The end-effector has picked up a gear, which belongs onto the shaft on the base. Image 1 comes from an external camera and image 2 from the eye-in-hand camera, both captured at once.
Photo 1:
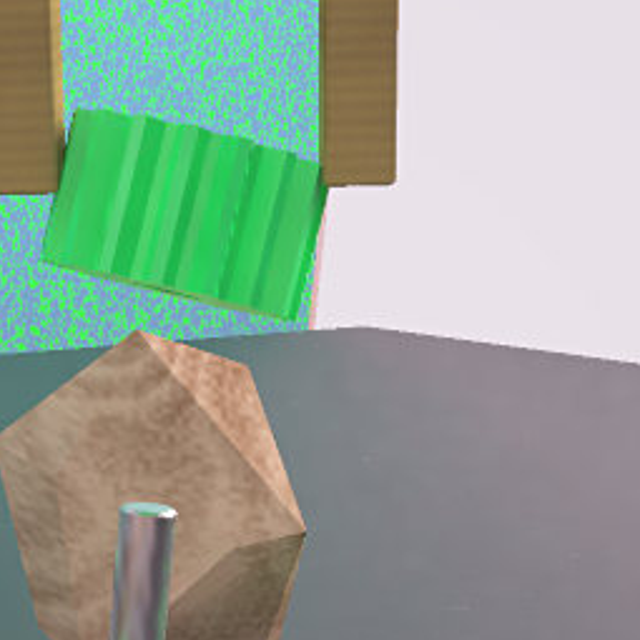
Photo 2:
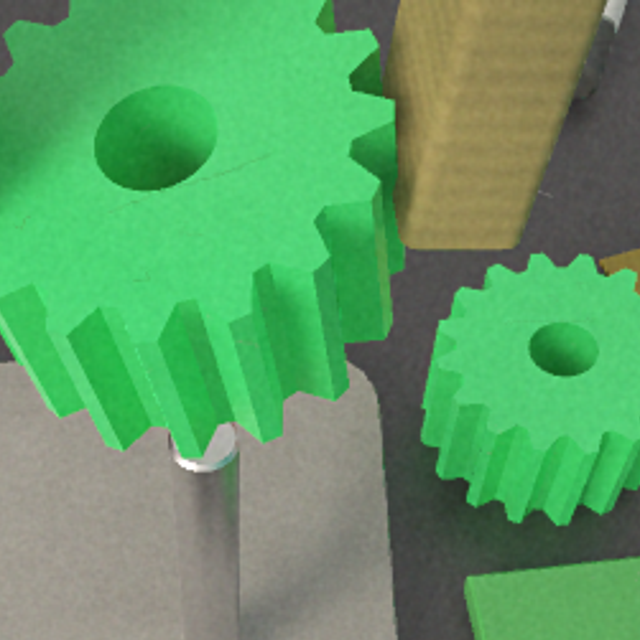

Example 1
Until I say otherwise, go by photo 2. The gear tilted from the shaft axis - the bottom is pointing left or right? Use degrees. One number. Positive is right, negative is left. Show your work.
Bottom at [199, 278]
20 mm back along its center line: [156, 142]
If it were straight, that would be at [193, 114]
The difference has a component of 37.1 px left
At about 12.65 px/mm, that's 37.1 / 12.65 = 2.9 mm
Its upper end leans asin(2.9 / 20) = 8° that way, so its bottom points right
Answer: +8
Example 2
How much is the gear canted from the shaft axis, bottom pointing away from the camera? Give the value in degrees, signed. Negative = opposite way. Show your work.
Bottom at [199, 278]
20 mm back along its center line: [156, 142]
If it were straight, that would be at [193, 114]
The difference has a component of 21.7 px toward the camera
At about 9.3 px/mm, that's 21.7 / 9.3 = 2.3 mm
Its upper end leans asin(2.3 / 20) = 7° that way, so its bottom points away from the camera
Answer: +7
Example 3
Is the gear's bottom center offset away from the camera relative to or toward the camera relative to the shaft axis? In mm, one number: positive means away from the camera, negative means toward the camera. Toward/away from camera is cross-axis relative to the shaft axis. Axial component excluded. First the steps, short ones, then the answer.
Photo 2: bottom at [199, 278], shaft at [203, 438]
Photo 1: bottom at [167, 291], shaft at [148, 507]
Let g be the gap along the axis, d the offset away from photo 2's camera, and s the offset to the right in photo 2
s ≈ 0.1 mm
In photo 2 it looks 14.7 mm out along the axis: 0.55 g + 0.84 d = 14.7
In photo 1 it looks 30.1 mm out along the axis: 0.98 g - 0.18 d + 0.01 s = 30.1
Solving: g = 30.3 mm, d = -2.3 mm
Answer: -2.3
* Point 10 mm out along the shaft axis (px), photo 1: [154, 437]
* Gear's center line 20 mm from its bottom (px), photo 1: [202, 147]
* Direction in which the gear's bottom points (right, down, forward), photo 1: [-0.23, 0.96, 0.15]
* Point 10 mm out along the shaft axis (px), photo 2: [201, 385]
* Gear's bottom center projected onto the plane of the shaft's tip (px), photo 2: [205, 455]
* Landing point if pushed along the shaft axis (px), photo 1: [148, 504]
